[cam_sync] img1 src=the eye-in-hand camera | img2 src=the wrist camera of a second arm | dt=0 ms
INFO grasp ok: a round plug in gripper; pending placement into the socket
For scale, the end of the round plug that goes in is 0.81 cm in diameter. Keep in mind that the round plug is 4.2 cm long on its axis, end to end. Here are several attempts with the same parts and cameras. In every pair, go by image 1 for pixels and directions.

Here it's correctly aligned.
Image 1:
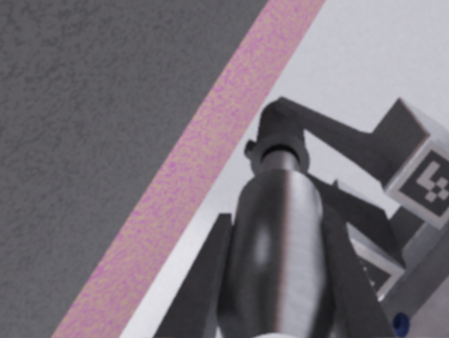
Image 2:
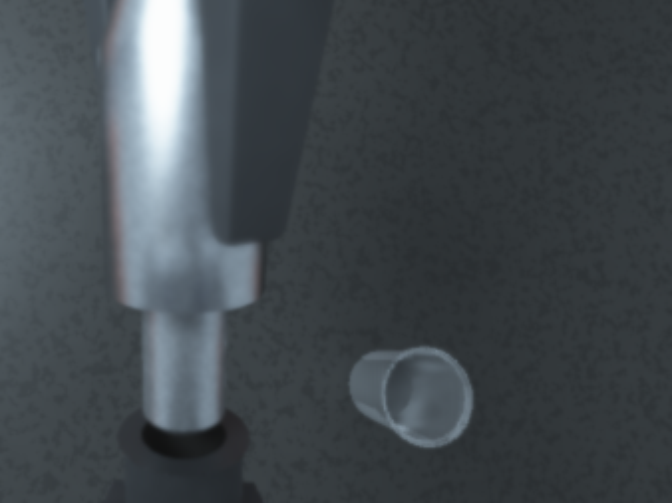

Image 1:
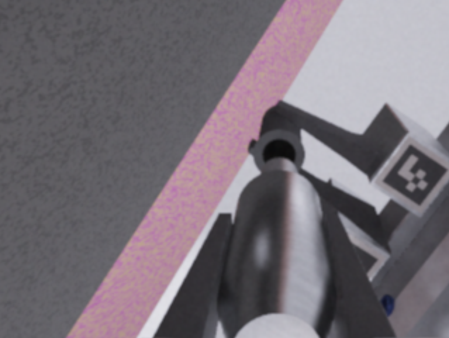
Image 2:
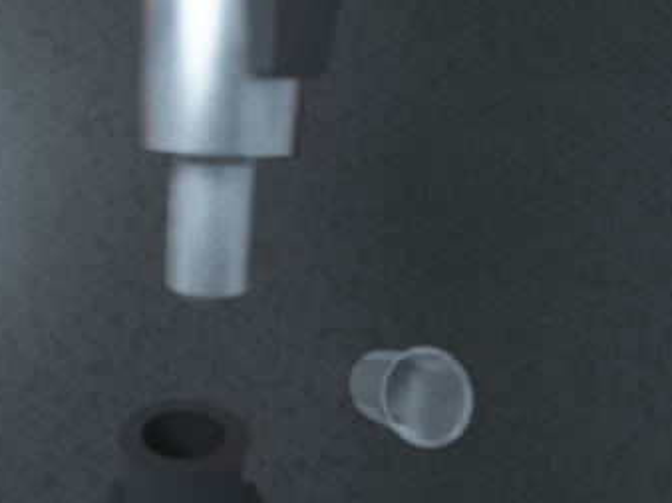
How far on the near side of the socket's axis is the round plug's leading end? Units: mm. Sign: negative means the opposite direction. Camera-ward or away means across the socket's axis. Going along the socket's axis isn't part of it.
+2

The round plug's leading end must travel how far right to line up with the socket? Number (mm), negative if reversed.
0

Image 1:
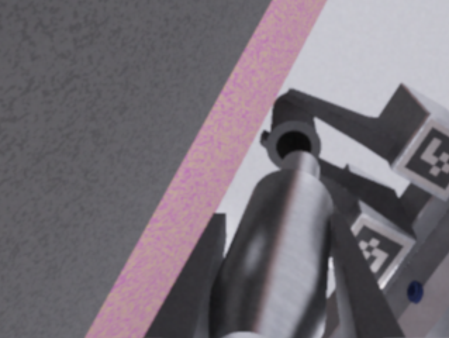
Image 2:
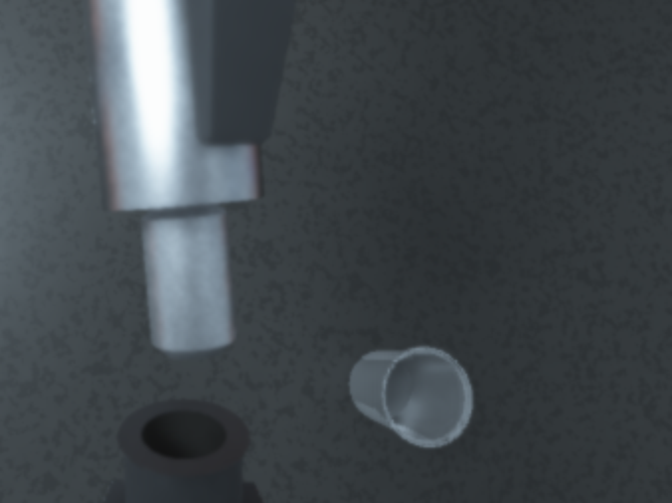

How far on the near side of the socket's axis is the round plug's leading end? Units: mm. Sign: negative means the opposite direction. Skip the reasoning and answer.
0

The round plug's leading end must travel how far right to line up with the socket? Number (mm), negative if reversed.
-1
